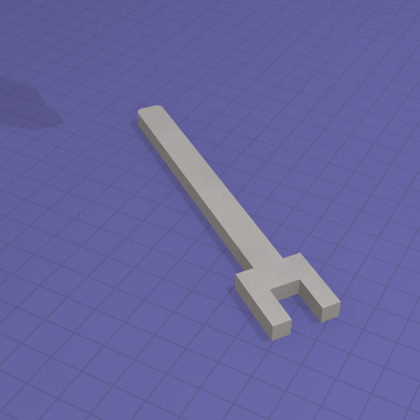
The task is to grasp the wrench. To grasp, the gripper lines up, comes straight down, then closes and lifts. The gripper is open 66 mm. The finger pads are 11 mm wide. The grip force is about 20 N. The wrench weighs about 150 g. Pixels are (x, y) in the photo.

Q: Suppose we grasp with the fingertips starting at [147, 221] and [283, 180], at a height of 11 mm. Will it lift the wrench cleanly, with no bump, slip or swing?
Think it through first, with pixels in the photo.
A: Way in: clear.
Between the pads: nothing. They close 3 mm short of it.
Answer: No.
